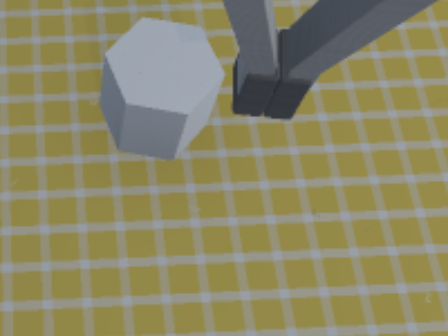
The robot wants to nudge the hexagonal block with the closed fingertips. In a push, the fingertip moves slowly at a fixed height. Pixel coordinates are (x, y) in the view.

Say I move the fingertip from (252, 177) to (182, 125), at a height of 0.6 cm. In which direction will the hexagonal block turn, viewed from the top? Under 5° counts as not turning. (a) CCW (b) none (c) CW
b
